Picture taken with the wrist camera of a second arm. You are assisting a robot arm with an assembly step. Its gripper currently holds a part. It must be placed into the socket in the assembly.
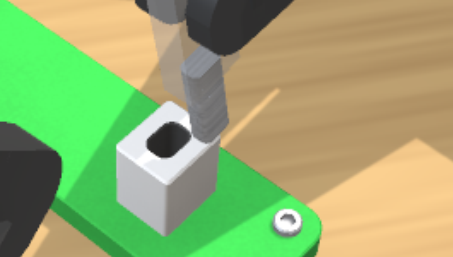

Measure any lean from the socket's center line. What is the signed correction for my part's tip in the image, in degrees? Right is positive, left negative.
-7°
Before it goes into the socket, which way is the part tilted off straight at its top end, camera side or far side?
Camera side
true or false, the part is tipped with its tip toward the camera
false
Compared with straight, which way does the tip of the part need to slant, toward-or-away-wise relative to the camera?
Toward the camera
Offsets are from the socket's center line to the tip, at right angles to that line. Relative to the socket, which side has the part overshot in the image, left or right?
Right
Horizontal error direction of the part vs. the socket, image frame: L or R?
R
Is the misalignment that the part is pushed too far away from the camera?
No
